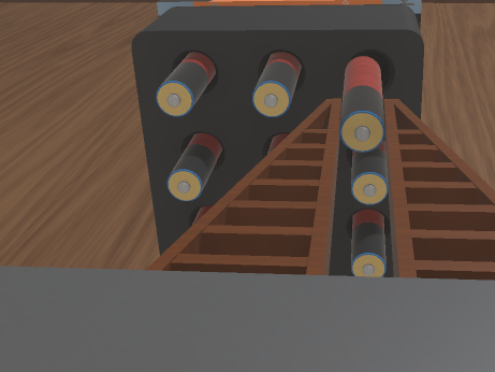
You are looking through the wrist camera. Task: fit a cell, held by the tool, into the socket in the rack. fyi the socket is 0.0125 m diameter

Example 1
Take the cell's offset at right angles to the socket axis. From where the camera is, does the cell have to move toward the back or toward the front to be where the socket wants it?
back

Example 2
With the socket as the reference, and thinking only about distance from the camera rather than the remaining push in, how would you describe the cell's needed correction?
Further from the camera

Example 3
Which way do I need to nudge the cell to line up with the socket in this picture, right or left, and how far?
Right, 2 mm

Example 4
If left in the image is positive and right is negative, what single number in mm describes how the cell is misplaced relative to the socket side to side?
+2 mm

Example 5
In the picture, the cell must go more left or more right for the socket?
More right
